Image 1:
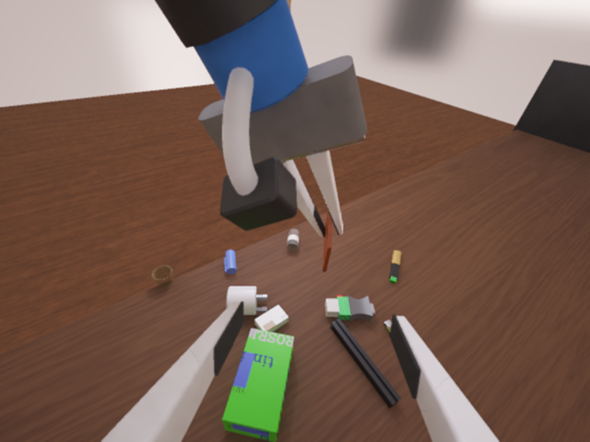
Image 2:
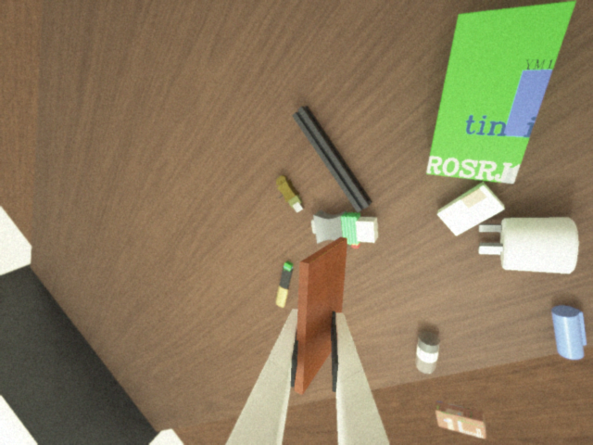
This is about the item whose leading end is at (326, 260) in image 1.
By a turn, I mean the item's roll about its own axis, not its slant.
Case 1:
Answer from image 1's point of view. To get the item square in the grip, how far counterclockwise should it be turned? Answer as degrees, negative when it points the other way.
23
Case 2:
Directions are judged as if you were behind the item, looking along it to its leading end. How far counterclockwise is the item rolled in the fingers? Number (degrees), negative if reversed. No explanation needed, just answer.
23
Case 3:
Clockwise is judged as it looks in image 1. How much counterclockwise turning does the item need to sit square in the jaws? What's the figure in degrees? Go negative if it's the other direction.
23
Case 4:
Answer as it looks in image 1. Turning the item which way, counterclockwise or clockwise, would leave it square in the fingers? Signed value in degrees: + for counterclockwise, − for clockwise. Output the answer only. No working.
23
